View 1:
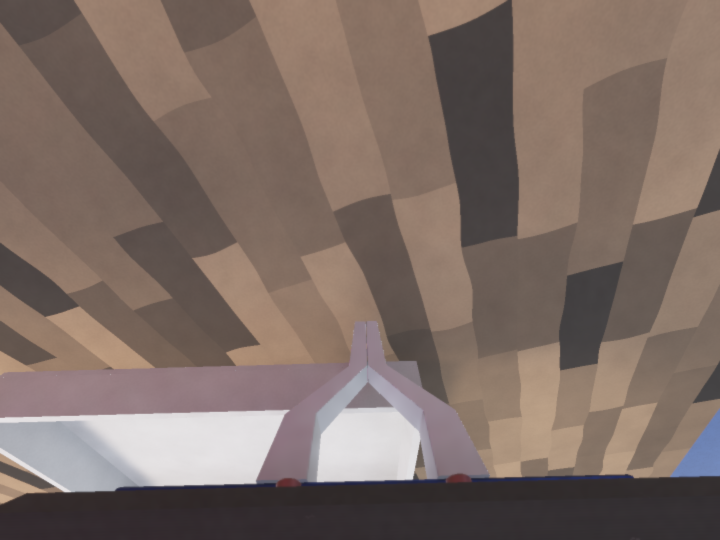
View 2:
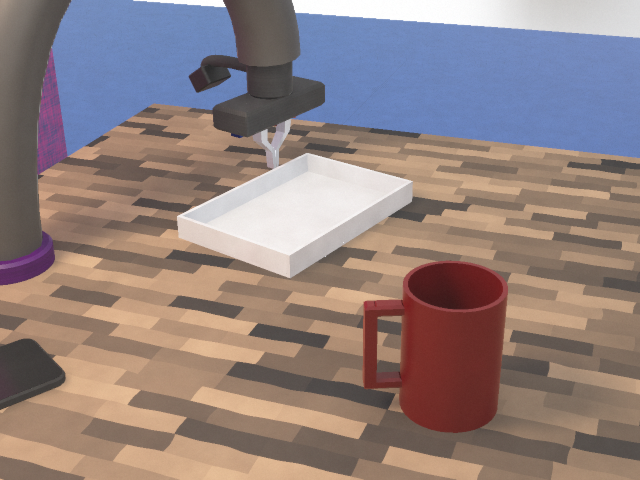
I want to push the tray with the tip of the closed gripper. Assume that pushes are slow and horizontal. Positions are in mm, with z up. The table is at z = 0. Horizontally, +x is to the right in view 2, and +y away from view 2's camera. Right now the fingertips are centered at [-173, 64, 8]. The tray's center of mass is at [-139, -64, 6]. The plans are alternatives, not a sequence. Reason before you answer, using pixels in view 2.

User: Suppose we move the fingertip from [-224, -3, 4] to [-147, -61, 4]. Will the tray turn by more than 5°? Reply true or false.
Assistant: Center of mass: [299, 213]
Path: [224, 192] to [291, 214]
Looking along the push, its line passes 3 mm right of the center of mass.
That leaves almost no lever to turn it.
Answer: false

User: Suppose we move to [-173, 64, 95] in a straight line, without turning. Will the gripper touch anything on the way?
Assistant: Path of the gripper's tip: [273, 166] to [270, 96]
Height above the table: 8 mm to 95 mm
Nothing is in the way.
Answer: No.
